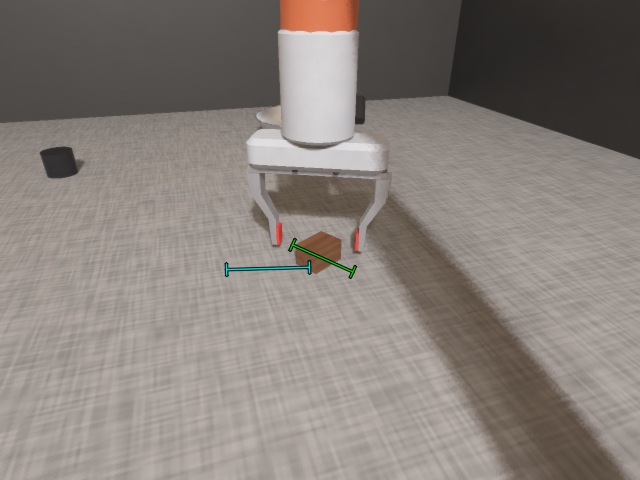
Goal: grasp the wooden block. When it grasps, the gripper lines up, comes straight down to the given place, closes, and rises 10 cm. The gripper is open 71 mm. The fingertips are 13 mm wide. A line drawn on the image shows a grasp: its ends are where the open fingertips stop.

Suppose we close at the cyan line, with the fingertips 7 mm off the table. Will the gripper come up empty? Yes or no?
Yes

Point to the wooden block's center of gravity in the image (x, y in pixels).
[318, 251]
